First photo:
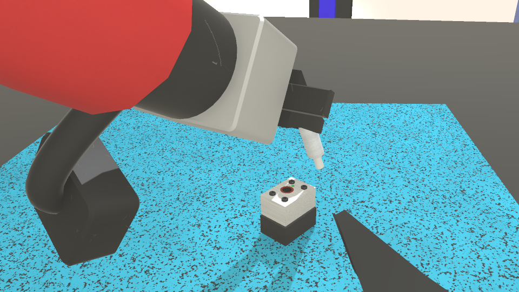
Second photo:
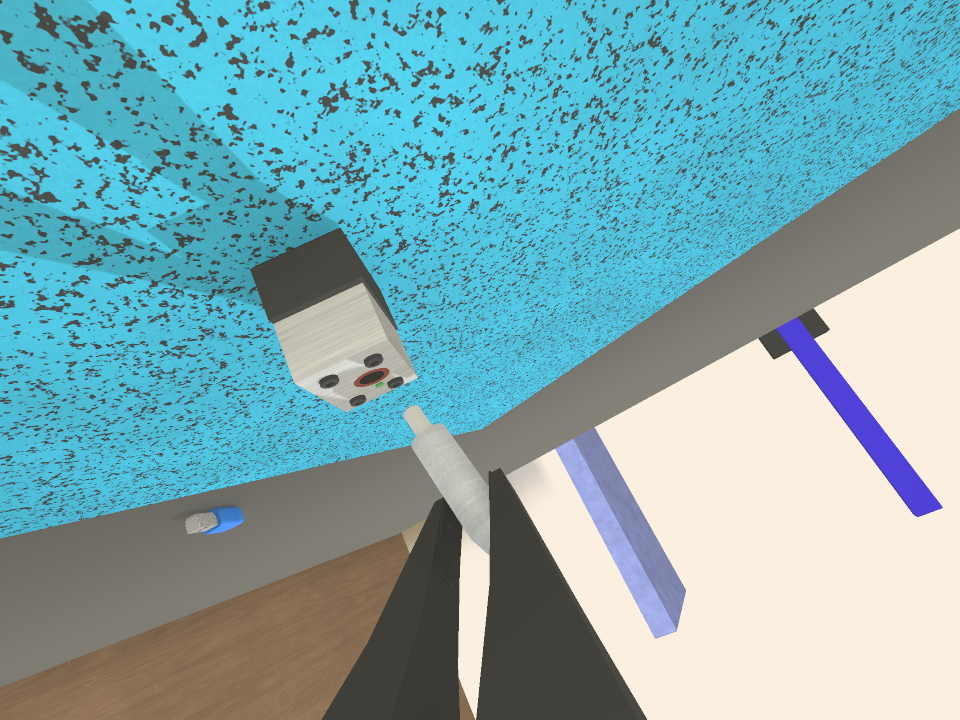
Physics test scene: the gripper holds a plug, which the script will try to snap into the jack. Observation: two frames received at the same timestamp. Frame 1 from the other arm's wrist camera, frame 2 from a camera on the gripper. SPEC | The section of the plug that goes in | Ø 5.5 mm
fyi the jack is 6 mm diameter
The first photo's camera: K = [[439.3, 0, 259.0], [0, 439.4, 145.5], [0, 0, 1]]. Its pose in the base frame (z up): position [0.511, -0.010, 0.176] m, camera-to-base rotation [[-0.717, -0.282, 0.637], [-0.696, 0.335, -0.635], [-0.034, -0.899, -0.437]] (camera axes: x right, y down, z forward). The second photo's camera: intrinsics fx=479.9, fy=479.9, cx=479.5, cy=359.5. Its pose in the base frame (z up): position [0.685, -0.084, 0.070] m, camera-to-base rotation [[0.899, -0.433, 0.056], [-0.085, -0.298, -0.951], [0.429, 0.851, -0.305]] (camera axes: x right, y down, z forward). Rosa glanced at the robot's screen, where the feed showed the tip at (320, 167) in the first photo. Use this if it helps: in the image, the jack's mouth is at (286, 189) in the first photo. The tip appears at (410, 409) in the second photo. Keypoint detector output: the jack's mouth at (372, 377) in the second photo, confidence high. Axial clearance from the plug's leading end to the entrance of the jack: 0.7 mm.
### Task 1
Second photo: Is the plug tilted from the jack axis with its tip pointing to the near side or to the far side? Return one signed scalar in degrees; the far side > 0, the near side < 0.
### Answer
+14

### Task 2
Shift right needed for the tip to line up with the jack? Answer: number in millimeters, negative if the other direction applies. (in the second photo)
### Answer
-5.7

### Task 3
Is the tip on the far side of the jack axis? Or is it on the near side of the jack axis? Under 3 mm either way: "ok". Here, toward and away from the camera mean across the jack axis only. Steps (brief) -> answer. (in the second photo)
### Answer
The second photo: tip at (410, 409), jack at (372, 377)
The first photo: tip at (320, 167), jack at (286, 189)
Let g be the gap along the axis, d the offset away from the second photo's camera, and s the offset to the right in the second photo
s ≈ 5.7 mm
In the second photo it looks 13.2 mm out along the axis: 0.93 g + 0.36 d - 0.01 s = 13.2
In the first photo it looks 22.8 mm across the axis (right is positive): 0.76 d - 0.65 s = 22.8
Solving: g = 0.8 mm, d = 34.9 mm
Final answer: Far side
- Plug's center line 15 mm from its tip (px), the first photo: (314, 149)
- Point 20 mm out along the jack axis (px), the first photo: (286, 161)
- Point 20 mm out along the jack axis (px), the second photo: (405, 456)
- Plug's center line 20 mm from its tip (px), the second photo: (445, 461)
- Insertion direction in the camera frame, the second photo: [-0.43, -0.85, 0.30]
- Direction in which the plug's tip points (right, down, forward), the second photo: [-0.56, -0.67, 0.49]
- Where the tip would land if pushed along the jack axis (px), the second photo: (409, 407)
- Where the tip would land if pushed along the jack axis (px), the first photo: (320, 168)

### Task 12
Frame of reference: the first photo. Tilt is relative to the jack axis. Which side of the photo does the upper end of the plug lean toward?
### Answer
The left.
